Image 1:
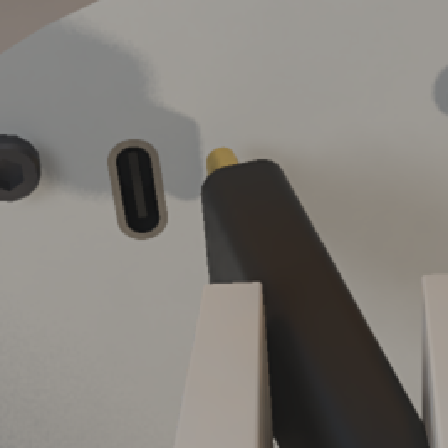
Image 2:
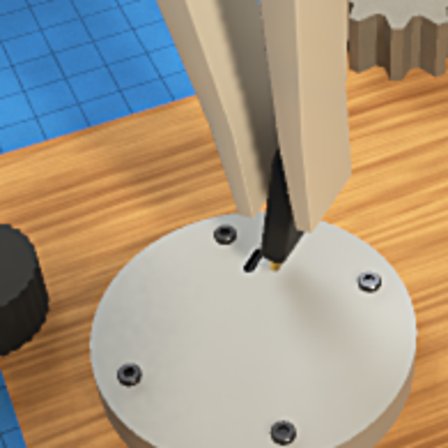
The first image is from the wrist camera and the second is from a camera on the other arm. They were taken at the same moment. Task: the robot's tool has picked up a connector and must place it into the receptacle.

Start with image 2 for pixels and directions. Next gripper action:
Swing the connector's tail end 8 deg left and 5 deg away from the camera, pivoting on its leading end. Move the connector 0.65 cm left and 0.29 cm away from the camera. Then slide it straight in.
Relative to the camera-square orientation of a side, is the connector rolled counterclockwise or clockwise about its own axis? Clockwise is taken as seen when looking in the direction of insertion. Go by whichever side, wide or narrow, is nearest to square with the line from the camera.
Clockwise
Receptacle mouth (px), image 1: [138, 190]
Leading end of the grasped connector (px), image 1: [222, 188]
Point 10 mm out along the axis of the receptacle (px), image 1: [145, 257]
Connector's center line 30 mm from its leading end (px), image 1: [330, 404]
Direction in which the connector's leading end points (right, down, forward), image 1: [-0.27, -0.59, 0.76]
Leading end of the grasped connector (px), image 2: [279, 260]
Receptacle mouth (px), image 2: [254, 260]
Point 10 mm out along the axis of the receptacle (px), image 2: [251, 233]
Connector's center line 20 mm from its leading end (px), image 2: [287, 208]
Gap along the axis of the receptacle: 0.26 cm
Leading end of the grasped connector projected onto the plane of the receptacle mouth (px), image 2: [280, 267]
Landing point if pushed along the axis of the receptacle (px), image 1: [219, 171]
